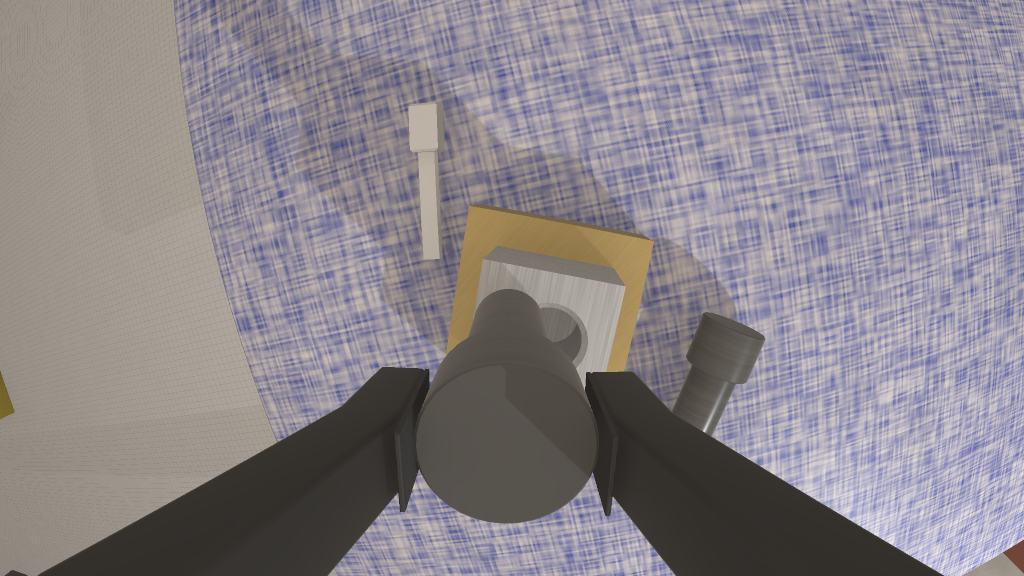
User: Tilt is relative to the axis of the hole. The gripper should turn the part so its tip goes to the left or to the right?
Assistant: So the tip goes to the right.
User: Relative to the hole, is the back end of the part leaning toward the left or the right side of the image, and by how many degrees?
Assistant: Toward the right side, 5 degrees
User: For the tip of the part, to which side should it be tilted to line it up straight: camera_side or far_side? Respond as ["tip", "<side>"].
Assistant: ["tip", "camera_side"]
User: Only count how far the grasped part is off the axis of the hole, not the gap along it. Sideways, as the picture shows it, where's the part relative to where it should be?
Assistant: Too far left
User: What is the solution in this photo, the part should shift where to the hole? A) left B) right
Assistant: B
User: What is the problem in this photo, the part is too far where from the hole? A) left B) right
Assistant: A
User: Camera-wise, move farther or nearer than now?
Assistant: Farther
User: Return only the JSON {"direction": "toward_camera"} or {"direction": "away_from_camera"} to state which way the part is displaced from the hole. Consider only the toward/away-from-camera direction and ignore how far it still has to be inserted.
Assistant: {"direction": "toward_camera"}
